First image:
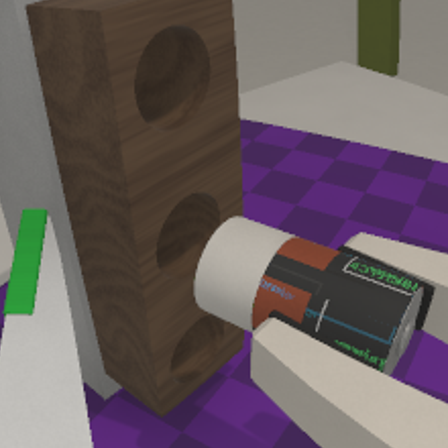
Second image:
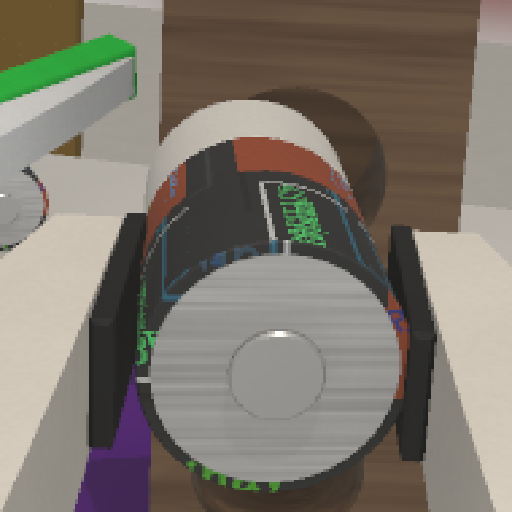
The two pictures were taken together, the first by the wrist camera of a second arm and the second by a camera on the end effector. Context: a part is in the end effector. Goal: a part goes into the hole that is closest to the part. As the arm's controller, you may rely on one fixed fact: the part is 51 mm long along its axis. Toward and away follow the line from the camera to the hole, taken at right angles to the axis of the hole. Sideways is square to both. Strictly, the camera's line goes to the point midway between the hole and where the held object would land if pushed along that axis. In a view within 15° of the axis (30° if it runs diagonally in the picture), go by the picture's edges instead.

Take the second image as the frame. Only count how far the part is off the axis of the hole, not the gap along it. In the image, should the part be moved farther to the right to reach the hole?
Yes
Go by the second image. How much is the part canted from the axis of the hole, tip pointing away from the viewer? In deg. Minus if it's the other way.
-1
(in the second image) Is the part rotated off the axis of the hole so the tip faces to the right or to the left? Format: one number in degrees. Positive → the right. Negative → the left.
-5
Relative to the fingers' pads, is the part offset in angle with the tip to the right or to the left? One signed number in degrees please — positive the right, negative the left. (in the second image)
-5
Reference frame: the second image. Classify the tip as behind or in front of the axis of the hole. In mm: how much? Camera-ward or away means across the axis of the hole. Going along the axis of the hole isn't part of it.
3 mm in front
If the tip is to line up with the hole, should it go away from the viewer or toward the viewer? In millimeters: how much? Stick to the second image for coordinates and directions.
3 mm away
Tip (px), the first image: [223, 263]
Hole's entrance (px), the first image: [189, 236]
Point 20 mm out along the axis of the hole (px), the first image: [244, 262]
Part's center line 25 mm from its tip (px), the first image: [308, 298]
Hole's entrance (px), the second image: [294, 176]
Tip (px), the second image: [245, 194]
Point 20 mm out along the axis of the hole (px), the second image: [294, 223]
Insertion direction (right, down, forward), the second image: [-0.03, -0.27, 0.96]
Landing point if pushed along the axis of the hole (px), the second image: [249, 154]
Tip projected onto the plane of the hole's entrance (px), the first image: [172, 238]
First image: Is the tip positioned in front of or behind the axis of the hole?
In front
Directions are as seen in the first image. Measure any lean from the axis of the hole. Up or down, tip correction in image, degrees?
Up 3°
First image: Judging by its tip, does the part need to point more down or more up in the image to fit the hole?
up
